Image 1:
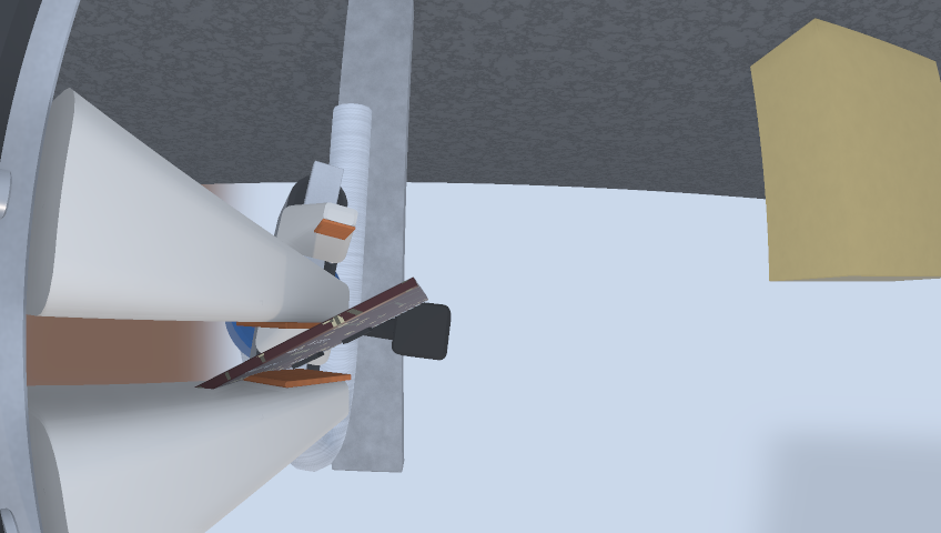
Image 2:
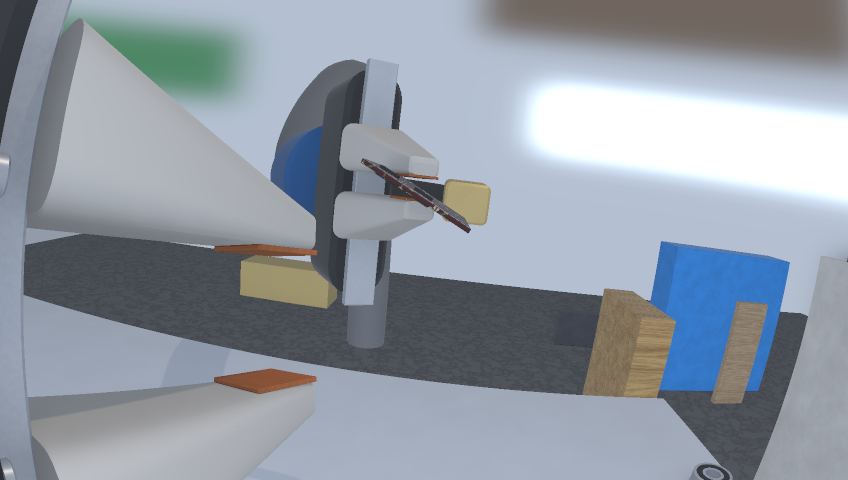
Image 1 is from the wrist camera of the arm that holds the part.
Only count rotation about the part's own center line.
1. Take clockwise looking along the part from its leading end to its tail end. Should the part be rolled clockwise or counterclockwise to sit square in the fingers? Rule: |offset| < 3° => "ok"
counterclockwise
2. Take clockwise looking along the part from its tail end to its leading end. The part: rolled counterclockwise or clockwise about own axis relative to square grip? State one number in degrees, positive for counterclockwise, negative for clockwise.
27.3
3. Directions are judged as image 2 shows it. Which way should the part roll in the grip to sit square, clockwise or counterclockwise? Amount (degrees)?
counterclockwise, 27.3°
